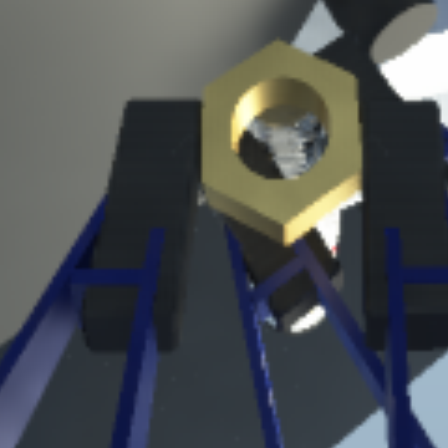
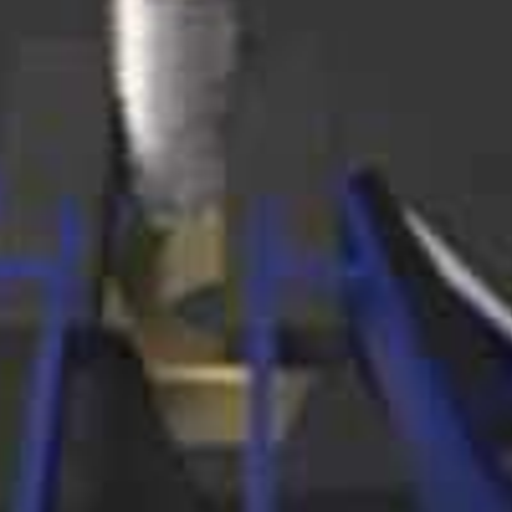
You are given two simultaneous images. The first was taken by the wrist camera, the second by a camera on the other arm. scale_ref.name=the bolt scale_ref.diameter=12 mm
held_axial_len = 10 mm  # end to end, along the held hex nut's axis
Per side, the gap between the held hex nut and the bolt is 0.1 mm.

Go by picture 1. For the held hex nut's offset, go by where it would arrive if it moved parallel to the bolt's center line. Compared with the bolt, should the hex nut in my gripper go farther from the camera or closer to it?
It should go farther from the camera.
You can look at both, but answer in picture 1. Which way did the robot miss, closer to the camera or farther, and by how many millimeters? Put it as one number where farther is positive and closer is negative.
-10 mm
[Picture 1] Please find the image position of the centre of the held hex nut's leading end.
[283, 152]
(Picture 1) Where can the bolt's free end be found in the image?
[280, 84]
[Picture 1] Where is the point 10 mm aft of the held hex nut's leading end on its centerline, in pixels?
[281, 127]
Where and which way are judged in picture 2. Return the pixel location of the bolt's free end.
[175, 175]
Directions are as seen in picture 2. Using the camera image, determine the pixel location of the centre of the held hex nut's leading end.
[221, 271]
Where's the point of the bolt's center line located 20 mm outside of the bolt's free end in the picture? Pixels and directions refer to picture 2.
[174, 306]
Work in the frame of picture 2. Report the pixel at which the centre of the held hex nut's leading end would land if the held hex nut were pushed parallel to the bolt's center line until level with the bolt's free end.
[222, 254]
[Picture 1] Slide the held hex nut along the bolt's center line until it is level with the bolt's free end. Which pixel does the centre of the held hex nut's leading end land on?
[283, 157]
